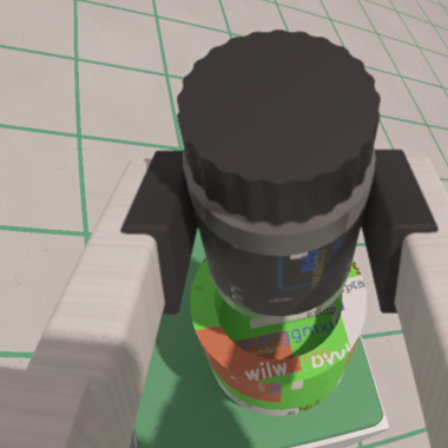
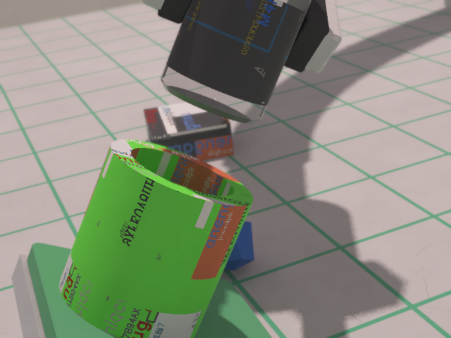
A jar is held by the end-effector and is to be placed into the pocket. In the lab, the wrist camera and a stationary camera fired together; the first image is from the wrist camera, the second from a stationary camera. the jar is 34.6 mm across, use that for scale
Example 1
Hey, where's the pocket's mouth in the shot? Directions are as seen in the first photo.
(278, 298)

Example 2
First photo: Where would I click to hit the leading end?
(279, 260)

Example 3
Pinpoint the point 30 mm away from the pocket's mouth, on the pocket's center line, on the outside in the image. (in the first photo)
(278, 250)

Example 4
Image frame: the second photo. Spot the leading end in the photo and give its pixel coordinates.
(208, 104)

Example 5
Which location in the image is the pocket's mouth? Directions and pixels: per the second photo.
(183, 170)

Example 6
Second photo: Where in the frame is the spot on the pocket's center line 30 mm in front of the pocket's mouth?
(217, 86)

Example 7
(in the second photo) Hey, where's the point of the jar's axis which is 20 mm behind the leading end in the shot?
(232, 45)

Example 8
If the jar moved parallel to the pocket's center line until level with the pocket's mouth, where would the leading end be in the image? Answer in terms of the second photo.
(182, 171)

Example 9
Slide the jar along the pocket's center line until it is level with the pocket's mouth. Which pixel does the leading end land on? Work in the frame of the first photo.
(279, 296)

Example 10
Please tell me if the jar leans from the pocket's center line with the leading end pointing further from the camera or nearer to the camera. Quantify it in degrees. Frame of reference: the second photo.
0°

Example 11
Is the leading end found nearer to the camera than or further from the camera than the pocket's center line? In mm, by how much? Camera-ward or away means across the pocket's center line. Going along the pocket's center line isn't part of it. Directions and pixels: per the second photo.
0.6 mm nearer

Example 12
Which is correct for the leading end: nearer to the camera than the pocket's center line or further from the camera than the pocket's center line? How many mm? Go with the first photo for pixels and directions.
0.5 mm further
